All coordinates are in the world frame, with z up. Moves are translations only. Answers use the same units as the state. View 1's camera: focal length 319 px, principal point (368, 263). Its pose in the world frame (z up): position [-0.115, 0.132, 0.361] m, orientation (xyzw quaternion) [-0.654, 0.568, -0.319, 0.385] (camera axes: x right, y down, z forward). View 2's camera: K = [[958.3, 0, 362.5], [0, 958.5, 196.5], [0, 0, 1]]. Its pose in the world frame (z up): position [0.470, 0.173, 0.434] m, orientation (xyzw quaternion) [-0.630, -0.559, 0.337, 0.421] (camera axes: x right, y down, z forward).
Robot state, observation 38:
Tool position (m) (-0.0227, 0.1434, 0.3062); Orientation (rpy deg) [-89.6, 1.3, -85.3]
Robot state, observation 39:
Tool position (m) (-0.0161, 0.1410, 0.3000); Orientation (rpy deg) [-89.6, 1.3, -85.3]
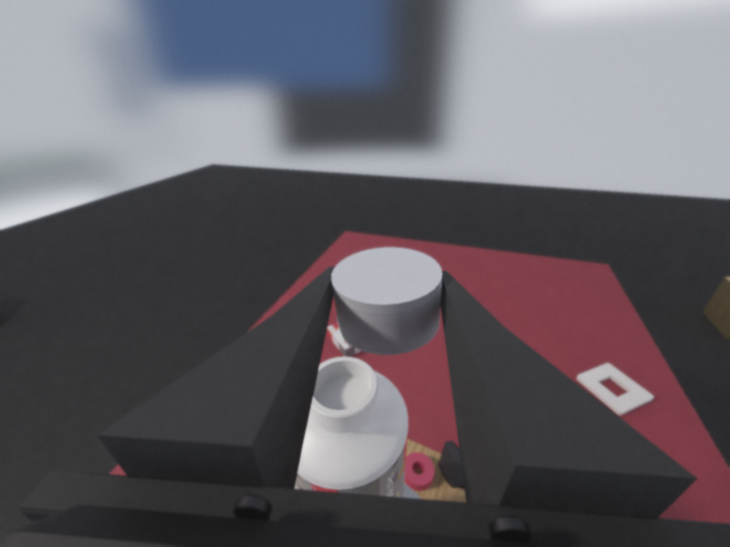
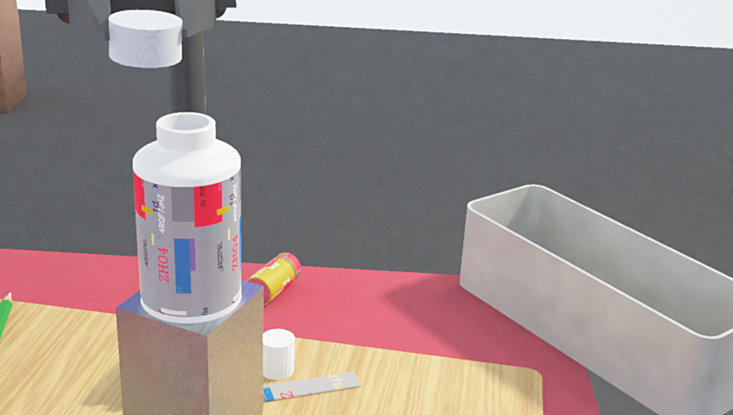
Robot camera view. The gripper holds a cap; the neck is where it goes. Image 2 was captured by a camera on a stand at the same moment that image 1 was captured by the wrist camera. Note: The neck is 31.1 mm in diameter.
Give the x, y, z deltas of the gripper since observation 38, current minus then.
(0.0066, -0.0024, -0.0062)
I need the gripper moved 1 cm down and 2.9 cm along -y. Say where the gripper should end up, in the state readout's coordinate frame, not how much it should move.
(-0.0161, 0.1120, 0.2900)
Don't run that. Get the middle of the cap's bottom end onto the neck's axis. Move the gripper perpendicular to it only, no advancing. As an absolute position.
(-0.0171, 0.1605, 0.3000)
